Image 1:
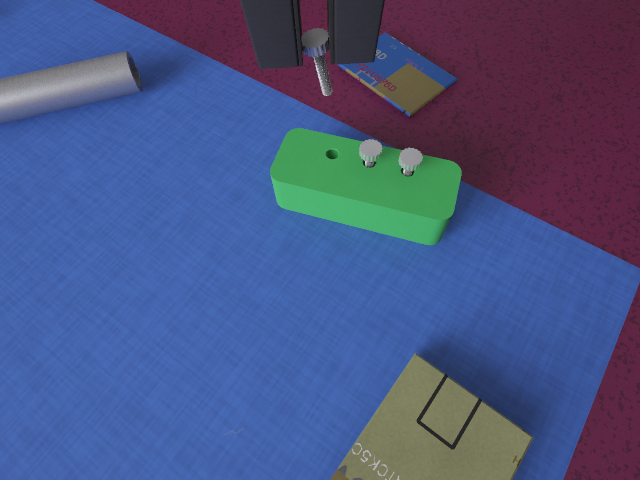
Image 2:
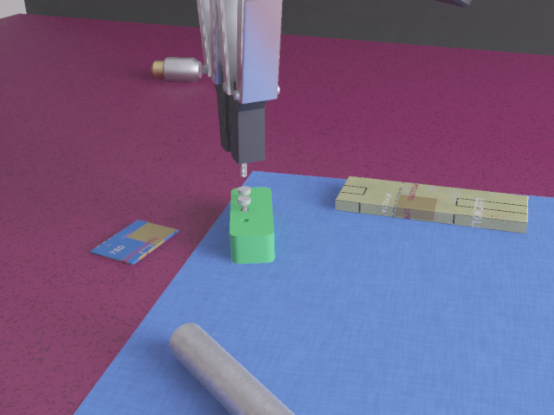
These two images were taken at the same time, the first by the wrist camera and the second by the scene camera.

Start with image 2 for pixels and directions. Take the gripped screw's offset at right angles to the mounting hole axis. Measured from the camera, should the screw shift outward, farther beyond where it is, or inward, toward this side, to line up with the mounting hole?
Outward

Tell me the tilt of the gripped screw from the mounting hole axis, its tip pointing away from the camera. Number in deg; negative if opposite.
9

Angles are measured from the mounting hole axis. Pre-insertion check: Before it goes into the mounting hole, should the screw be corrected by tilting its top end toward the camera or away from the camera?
Its top end should be tilted 9° away from the camera.

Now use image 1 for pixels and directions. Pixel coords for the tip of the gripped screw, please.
(327, 92)

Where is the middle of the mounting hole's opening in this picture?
(332, 153)

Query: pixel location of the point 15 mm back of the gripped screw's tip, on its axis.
(316, 46)

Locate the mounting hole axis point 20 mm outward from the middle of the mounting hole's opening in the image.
(331, 109)

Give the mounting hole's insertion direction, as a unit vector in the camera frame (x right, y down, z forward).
[0.04, 0.47, 0.88]

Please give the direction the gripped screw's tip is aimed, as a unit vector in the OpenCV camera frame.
[0.20, 0.45, 0.87]

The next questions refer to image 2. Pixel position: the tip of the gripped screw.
(243, 175)

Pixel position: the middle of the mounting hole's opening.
(244, 220)

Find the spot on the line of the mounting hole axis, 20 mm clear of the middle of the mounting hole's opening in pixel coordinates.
(243, 187)

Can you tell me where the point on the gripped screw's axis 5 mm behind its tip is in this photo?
(243, 167)

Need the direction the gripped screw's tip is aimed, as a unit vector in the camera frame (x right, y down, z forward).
[-0.04, 0.82, 0.57]

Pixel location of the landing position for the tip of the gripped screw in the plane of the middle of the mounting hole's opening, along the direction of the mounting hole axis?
(245, 220)

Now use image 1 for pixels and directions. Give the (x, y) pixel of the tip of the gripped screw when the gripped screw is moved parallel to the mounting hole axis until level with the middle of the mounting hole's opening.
(329, 154)

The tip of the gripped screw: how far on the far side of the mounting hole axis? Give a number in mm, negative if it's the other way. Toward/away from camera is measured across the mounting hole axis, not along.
-0.4

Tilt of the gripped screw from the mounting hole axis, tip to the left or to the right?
Right
